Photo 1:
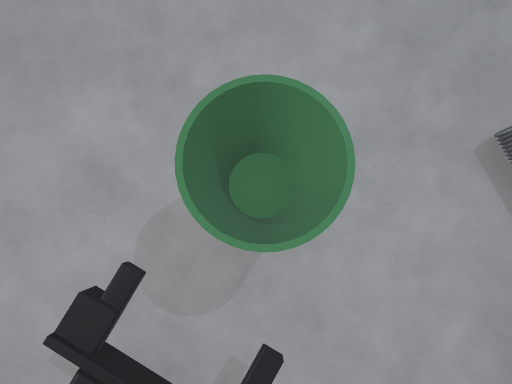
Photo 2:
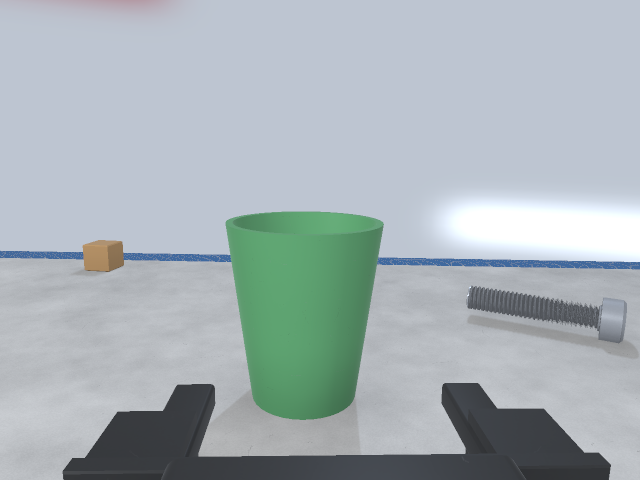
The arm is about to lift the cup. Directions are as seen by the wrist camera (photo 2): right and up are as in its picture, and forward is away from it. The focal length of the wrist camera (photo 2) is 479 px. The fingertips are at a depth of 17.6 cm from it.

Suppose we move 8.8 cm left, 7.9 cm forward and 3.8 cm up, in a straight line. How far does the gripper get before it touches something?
About 7.2 cm

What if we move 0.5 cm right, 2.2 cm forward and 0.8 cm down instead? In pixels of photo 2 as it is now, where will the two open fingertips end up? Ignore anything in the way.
[240, 397] and [441, 396]

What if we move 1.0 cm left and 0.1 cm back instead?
[188, 395] and [415, 394]

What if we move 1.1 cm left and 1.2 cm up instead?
[185, 363] and [412, 362]

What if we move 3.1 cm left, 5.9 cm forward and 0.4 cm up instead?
[178, 347] and [349, 347]

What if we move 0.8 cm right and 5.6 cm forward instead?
[256, 357] and [428, 356]

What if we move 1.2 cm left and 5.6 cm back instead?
[116, 467] and [448, 463]

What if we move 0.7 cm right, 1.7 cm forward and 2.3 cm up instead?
[241, 322] and [447, 322]
